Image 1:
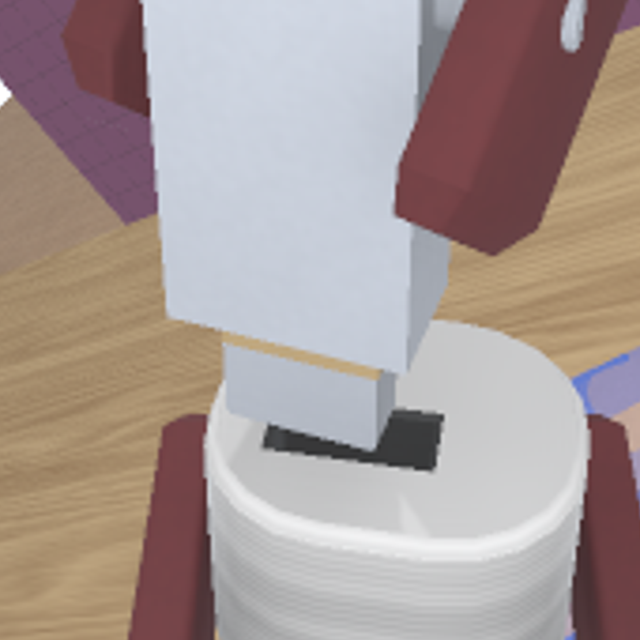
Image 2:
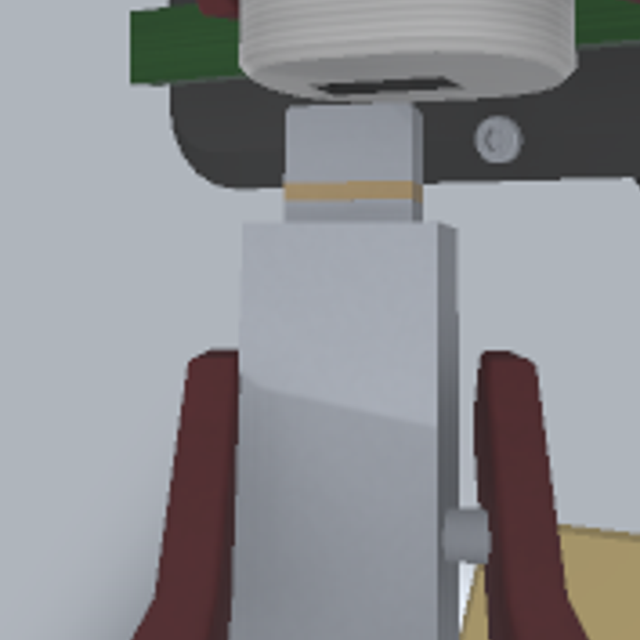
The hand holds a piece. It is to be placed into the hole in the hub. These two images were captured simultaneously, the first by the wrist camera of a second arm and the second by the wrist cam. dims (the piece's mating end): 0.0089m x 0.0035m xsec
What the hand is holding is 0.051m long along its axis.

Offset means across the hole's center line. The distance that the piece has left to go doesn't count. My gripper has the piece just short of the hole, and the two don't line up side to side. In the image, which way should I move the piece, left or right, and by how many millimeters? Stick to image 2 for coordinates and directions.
Right, 2.1 mm

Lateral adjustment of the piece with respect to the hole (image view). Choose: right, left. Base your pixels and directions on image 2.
Right

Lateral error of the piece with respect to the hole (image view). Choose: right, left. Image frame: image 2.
Left

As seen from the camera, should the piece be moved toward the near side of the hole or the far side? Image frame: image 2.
near

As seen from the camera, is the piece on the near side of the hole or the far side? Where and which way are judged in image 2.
far

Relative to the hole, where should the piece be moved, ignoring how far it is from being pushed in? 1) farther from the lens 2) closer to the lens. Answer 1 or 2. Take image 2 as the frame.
2
